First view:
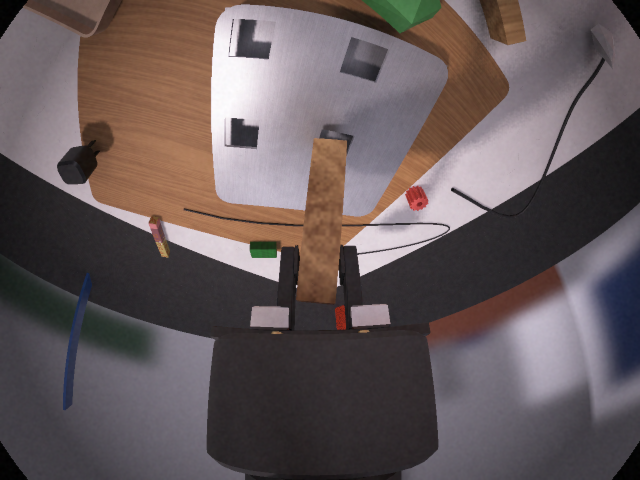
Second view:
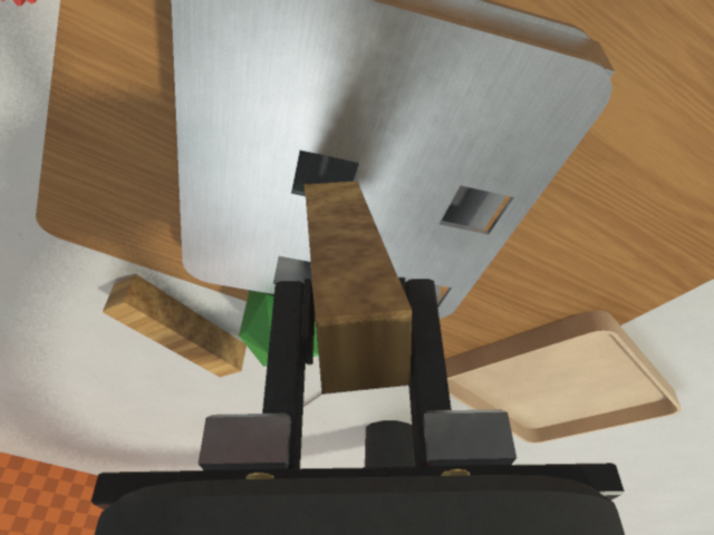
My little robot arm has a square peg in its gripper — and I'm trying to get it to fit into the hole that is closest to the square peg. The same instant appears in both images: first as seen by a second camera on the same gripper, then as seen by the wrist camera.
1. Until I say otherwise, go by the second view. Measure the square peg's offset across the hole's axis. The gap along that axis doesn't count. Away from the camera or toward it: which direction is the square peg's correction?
Toward the camera.

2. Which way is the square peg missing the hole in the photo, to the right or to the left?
It's missing it to the right.

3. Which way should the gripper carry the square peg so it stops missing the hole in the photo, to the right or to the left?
It should carry it to the left.

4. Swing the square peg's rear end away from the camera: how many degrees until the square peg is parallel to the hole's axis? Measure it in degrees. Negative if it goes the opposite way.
26

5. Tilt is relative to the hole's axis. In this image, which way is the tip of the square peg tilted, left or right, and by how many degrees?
Left, 6 degrees

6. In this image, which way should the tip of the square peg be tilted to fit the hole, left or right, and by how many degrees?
Right, 6 degrees

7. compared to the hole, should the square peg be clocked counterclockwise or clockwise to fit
clockwise

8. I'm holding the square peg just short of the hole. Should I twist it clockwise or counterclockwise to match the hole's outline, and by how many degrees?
Clockwise, 15 degrees.
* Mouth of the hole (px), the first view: [333, 146]
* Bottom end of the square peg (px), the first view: [330, 147]
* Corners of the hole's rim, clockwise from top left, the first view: [321, 129], [354, 135], [344, 161], [313, 156]
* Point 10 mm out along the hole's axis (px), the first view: [335, 153]
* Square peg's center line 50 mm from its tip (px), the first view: [323, 218]
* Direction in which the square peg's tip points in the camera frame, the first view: [0.09, -0.98, 0.17]
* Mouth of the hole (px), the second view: [323, 178]
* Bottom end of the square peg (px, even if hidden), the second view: [332, 207]
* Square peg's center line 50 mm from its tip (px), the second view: [344, 261]
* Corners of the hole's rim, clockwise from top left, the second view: [299, 149], [359, 162], [346, 205], [290, 193]
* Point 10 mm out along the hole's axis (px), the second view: [321, 196]
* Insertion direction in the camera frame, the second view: [0.04, -0.78, 0.62]
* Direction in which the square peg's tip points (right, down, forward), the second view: [-0.12, -0.44, 0.89]
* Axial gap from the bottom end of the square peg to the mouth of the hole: 10 mm
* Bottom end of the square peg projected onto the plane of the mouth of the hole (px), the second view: [334, 190]
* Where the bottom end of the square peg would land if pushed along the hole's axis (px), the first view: [328, 139]
